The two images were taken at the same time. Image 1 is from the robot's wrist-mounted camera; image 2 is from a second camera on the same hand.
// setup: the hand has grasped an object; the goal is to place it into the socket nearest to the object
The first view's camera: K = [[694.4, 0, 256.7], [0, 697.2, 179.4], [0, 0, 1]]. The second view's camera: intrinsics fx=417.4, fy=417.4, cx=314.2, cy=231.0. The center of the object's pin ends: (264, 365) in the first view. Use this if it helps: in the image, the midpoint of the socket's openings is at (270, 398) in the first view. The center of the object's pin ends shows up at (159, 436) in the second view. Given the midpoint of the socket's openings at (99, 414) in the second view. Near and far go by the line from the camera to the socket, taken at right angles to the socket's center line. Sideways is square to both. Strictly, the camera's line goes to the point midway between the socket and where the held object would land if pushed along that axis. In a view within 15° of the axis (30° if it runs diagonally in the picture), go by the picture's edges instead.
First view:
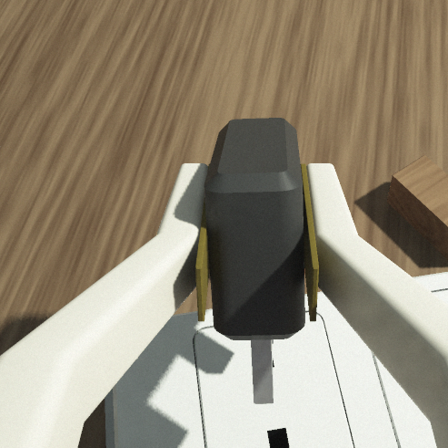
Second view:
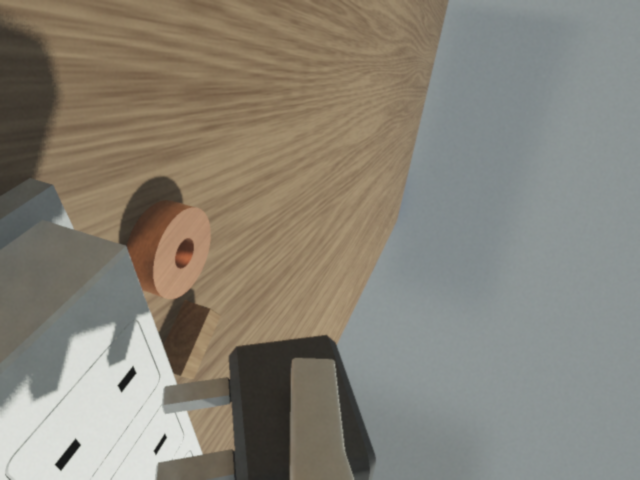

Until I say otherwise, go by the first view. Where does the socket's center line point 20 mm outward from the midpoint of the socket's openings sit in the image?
(270, 364)
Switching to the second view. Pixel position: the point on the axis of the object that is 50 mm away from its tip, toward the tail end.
(346, 406)
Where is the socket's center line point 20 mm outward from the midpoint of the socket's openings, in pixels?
(162, 442)
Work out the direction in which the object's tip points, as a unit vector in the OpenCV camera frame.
[-0.97, 0.07, -0.22]
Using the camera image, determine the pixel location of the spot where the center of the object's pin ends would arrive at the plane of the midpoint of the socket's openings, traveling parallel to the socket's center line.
(99, 410)
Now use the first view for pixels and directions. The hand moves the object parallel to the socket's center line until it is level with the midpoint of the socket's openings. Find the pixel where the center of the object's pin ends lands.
(265, 397)
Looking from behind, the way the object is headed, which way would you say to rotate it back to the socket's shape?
Counterclockwise.
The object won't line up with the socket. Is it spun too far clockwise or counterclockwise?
It's spun 9.6° too far clockwise.
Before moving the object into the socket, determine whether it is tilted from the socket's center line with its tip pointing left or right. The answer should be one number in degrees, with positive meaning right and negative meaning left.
0.9
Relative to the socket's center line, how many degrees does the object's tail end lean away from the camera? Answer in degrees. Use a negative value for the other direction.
32.9
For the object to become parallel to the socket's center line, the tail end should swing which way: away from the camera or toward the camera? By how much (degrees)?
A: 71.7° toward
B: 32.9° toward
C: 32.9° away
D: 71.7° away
B
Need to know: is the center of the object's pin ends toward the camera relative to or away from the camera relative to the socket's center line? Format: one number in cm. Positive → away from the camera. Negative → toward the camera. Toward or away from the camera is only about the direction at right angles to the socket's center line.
0.03
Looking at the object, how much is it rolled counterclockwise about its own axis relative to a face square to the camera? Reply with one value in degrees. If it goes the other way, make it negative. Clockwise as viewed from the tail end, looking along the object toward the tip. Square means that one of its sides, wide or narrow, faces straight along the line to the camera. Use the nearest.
-2.1
